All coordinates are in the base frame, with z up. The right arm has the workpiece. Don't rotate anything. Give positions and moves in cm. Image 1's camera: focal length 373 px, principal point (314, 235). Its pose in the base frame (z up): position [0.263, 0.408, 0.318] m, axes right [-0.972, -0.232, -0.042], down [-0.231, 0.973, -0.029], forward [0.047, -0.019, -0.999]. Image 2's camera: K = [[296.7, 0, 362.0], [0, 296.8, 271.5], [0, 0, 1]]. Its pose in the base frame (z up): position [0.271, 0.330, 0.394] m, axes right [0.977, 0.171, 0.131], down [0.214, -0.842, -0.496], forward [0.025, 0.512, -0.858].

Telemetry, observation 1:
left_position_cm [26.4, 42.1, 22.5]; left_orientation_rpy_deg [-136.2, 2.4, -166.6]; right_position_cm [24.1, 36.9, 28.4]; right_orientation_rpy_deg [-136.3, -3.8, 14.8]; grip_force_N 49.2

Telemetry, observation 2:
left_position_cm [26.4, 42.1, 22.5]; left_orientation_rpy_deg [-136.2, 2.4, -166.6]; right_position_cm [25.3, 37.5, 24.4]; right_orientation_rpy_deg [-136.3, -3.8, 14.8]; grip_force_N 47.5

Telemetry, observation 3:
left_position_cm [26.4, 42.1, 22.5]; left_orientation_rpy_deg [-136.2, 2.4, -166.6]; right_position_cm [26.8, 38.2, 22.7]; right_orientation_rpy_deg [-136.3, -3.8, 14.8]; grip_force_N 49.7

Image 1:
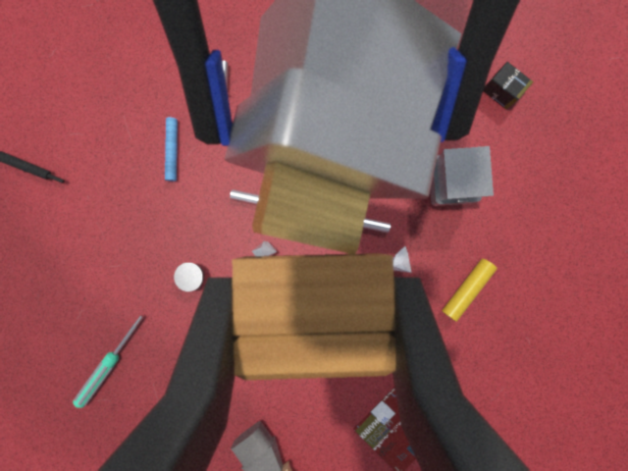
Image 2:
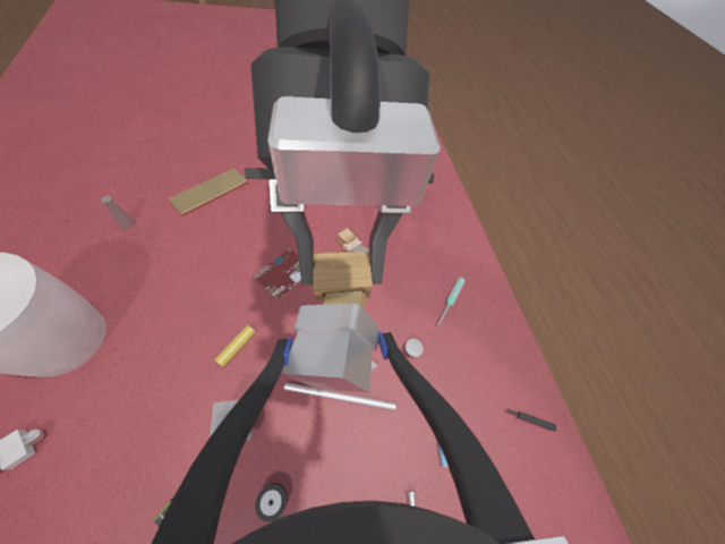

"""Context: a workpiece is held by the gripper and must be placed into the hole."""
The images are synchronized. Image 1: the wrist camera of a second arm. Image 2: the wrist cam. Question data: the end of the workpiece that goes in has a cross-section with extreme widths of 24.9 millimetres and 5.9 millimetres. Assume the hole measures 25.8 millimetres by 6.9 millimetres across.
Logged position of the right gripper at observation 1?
[24.1, 36.9, 28.4]
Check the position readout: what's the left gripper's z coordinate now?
22.5
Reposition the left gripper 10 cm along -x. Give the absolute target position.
[16.4, 42.1, 22.5]
